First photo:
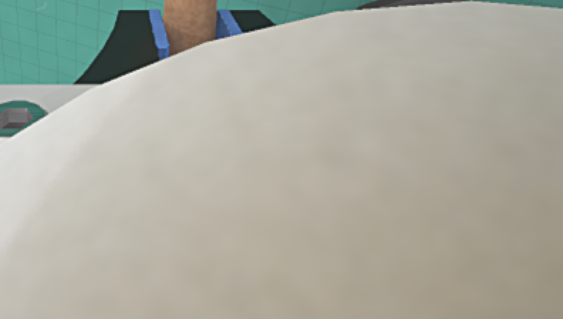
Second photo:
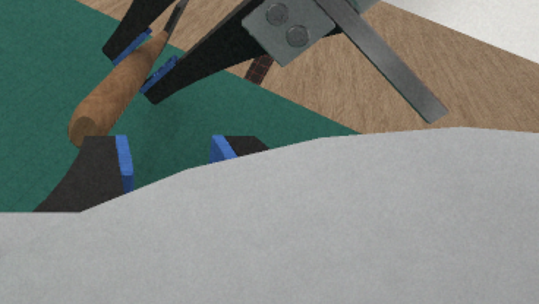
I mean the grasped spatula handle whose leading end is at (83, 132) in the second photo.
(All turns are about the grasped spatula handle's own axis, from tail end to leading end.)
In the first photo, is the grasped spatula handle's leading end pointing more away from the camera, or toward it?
away
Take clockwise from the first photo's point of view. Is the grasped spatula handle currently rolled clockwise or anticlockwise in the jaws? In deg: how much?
20° clockwise
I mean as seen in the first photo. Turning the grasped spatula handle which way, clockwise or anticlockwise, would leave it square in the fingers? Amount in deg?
20° anticlockwise
